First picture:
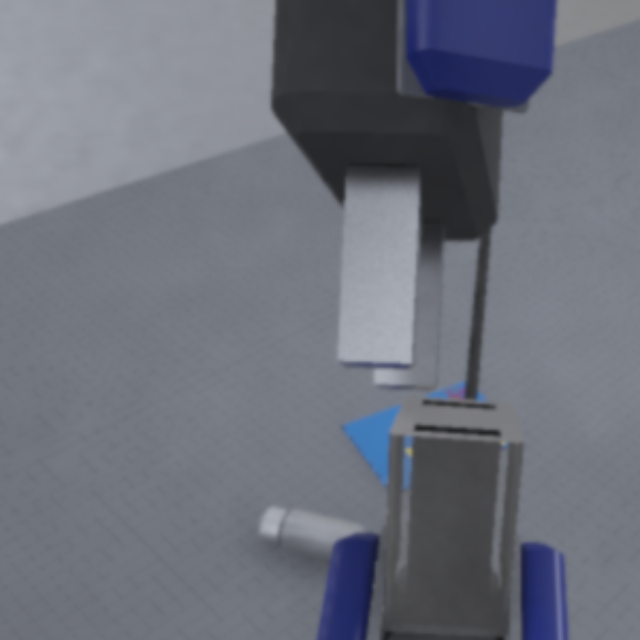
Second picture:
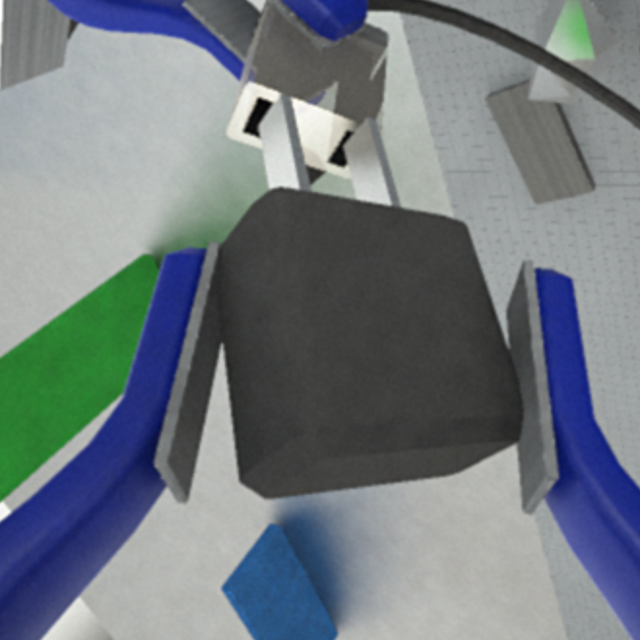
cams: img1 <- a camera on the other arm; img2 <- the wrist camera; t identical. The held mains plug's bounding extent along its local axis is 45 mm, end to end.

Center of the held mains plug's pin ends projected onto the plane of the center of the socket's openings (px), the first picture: [391, 411]
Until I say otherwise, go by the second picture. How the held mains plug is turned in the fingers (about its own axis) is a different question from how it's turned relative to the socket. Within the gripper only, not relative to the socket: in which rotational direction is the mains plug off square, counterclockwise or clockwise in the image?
Clockwise
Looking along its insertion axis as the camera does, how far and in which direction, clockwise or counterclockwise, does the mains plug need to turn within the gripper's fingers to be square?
It needs to turn 31° counterclockwise in the fingers.
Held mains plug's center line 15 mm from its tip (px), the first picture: [399, 219]
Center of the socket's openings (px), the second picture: [303, 134]
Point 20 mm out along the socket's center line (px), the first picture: [472, 191]
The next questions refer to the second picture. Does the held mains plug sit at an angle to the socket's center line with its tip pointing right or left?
Left
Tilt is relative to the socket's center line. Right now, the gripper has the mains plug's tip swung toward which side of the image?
Left
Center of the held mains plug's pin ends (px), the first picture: [392, 379]
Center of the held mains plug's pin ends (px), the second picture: [318, 120]
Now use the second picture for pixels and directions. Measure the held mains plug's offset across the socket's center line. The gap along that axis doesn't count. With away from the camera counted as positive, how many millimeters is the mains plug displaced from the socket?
-6.2 mm
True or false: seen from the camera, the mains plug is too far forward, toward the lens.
True
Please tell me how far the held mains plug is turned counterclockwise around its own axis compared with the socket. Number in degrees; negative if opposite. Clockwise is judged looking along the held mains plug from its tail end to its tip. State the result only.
-8
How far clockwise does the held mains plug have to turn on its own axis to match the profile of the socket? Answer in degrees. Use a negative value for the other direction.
-8
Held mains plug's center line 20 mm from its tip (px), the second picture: [348, 250]
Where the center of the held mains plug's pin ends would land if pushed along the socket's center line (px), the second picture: [321, 104]
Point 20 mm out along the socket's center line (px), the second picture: [283, 250]
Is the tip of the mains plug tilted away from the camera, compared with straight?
No
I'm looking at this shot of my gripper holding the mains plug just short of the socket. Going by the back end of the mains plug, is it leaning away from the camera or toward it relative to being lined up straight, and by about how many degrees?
Away from the camera, 3°
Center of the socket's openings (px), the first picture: [458, 416]
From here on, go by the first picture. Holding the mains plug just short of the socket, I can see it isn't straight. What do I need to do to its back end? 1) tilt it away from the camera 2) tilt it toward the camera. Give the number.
2
